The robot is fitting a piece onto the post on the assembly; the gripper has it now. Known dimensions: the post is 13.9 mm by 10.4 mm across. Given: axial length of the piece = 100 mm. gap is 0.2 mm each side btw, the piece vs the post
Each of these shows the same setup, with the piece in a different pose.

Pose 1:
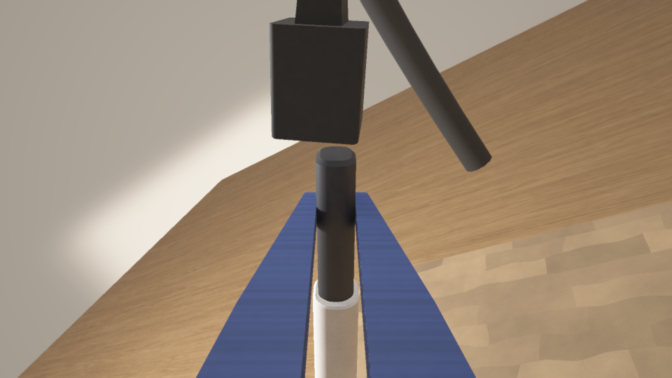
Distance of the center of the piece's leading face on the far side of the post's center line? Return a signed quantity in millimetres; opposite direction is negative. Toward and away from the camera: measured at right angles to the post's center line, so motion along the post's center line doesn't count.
-2.7

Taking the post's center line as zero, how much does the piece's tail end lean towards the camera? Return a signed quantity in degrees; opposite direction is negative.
1
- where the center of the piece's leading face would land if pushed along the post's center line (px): (321, 156)

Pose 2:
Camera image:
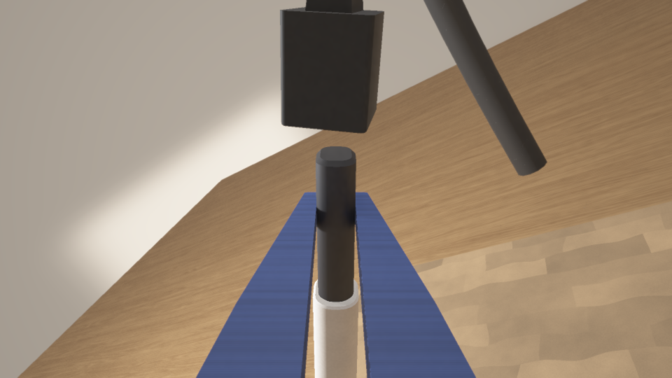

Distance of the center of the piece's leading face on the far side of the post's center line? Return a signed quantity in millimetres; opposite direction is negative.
-1.6

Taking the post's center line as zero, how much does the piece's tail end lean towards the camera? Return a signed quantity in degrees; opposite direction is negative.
1
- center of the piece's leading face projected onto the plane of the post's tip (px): (332, 155)

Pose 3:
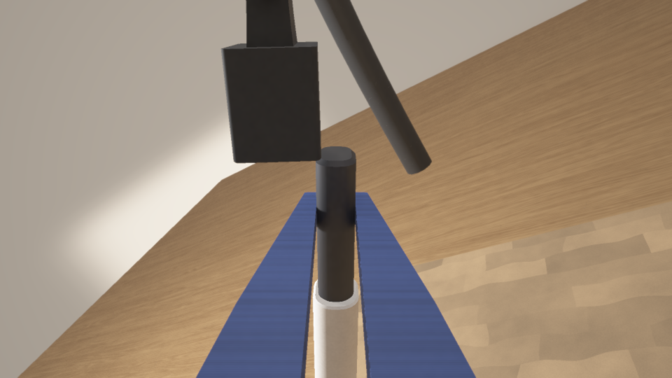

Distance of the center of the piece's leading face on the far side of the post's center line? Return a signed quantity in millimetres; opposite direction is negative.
-3.7

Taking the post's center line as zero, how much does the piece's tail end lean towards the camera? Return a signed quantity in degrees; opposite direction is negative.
-2
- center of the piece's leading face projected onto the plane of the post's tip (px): (281, 159)

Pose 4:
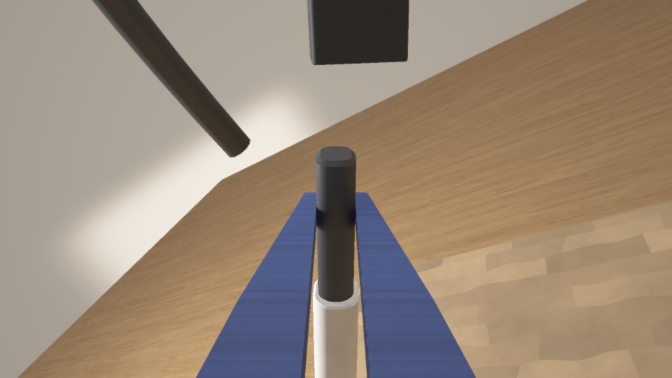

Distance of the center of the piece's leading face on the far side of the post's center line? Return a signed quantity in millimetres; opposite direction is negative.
-5.1

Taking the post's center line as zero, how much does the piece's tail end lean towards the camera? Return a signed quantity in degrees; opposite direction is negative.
-3
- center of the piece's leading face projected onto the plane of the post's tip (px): (352, 159)

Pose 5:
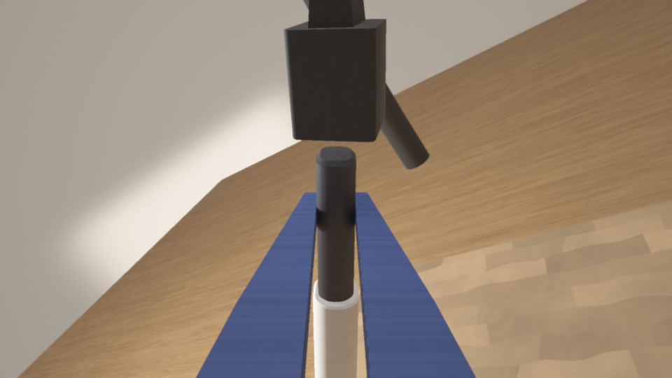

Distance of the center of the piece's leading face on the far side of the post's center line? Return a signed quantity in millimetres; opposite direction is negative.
0.0

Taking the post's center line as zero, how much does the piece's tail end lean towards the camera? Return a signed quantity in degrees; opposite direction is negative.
2
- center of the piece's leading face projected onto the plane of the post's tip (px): (342, 153)

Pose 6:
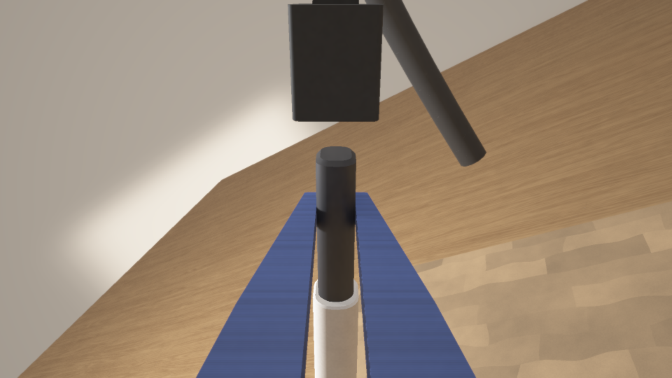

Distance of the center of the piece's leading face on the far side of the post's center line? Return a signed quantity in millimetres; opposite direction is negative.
0.0

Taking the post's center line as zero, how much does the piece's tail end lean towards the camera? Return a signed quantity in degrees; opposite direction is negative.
0
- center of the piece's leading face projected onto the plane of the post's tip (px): (336, 153)

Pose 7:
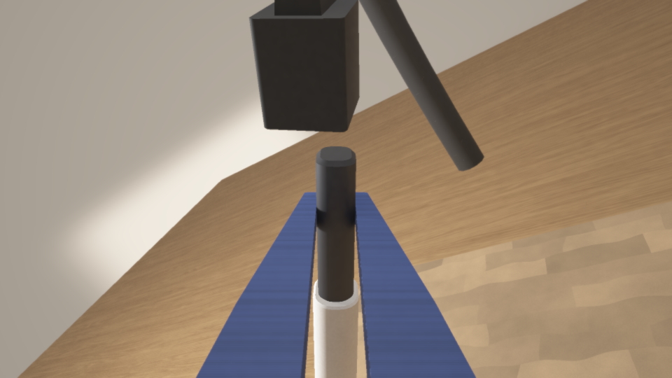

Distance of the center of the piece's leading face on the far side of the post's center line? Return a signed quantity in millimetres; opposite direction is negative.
-0.2

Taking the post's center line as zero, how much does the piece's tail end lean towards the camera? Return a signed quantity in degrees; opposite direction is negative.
9
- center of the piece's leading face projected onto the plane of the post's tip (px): (315, 153)

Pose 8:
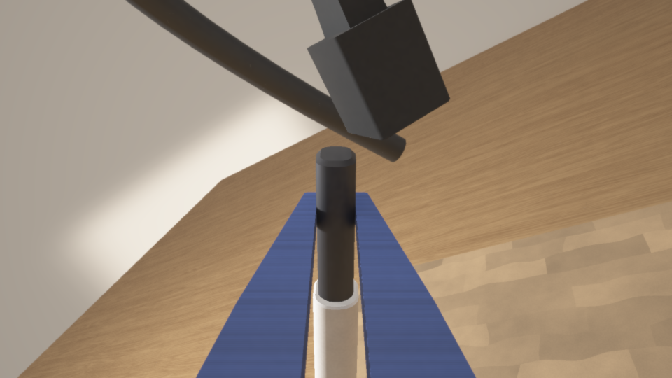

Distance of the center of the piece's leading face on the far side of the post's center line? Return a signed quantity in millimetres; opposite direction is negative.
1.1
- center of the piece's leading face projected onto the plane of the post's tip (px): (393, 153)
